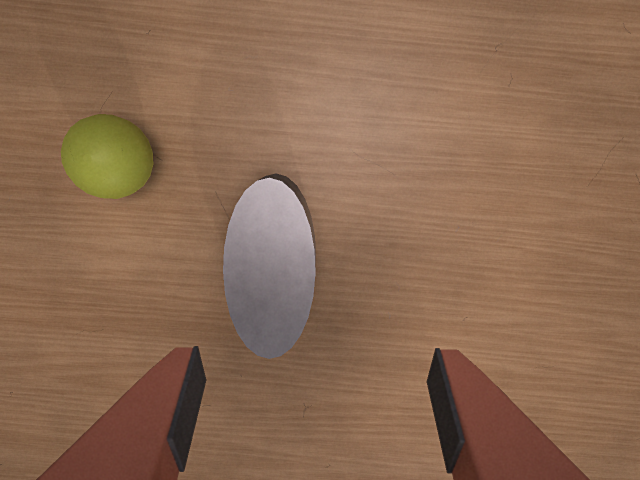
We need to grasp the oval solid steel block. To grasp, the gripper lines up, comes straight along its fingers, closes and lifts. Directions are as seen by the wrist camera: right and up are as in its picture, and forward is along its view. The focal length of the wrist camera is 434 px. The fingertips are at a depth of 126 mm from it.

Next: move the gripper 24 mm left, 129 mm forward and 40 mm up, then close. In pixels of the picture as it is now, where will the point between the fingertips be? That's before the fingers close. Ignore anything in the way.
(277, 233)

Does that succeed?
Yes

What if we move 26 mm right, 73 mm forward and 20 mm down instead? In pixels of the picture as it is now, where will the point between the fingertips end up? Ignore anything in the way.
(374, 361)

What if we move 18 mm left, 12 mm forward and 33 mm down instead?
(261, 457)

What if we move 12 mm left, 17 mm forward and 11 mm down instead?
(279, 383)

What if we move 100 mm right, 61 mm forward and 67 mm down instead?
(550, 478)

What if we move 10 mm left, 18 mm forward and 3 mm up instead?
(285, 338)

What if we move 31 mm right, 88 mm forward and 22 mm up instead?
(381, 268)

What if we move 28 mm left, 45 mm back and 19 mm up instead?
(162, 333)

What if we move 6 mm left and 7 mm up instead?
(295, 341)
